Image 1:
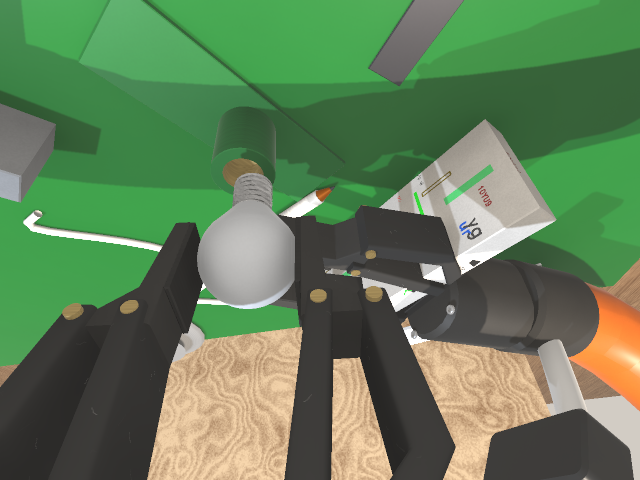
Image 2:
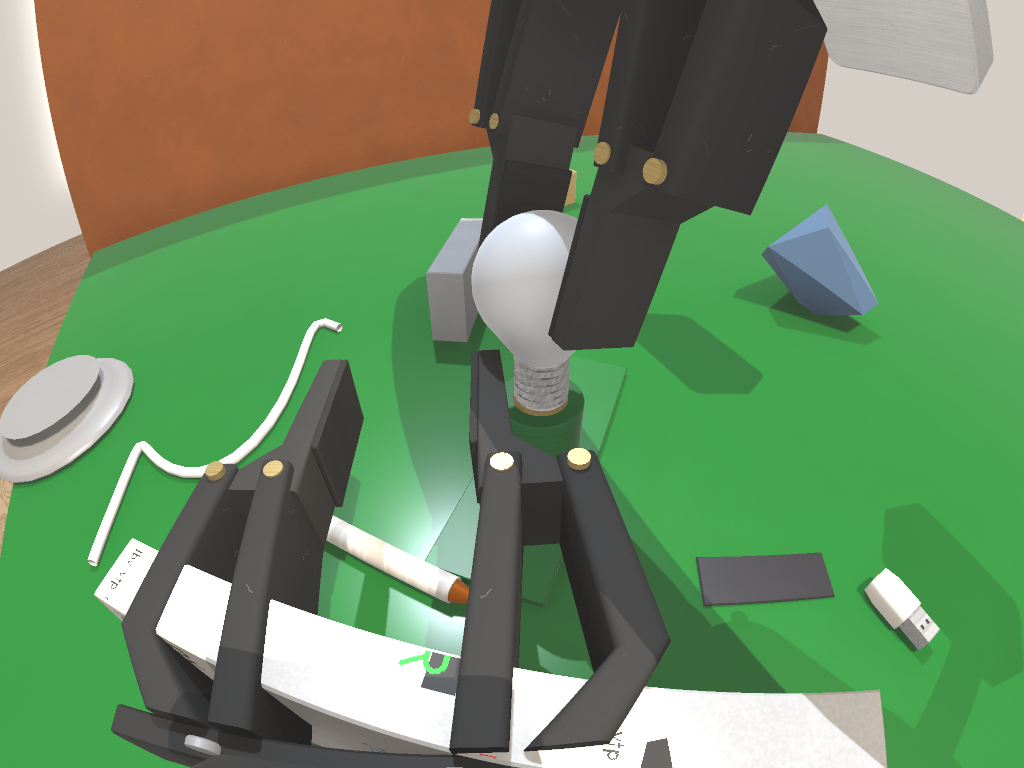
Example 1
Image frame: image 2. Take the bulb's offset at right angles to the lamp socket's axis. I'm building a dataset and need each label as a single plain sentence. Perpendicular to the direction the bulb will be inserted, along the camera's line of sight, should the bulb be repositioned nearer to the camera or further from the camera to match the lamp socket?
It should be repositioned further from the camera.
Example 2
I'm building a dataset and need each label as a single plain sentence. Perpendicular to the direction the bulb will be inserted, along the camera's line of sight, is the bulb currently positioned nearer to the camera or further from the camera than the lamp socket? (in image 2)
It is positioned nearer to the camera.
